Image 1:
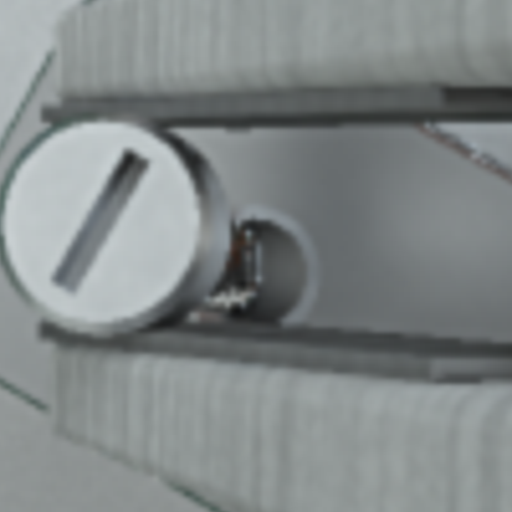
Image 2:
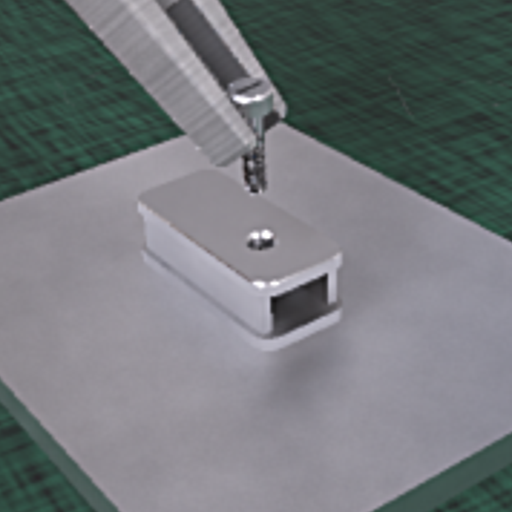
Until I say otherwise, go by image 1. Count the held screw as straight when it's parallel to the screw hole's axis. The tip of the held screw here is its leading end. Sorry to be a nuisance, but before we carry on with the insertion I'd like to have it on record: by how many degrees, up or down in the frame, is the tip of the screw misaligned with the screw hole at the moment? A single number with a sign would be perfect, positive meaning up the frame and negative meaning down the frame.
-5°

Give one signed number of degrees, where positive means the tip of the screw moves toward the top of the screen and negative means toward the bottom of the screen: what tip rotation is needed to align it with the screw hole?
5

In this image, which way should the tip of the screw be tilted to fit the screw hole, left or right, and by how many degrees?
Left, 2 degrees

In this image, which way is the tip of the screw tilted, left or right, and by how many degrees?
Right, 2 degrees

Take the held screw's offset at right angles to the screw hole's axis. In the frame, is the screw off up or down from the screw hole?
up

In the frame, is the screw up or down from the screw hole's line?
It's up from the line in the frame.

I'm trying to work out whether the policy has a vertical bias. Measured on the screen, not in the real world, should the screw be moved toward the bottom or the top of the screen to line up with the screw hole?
Bottom
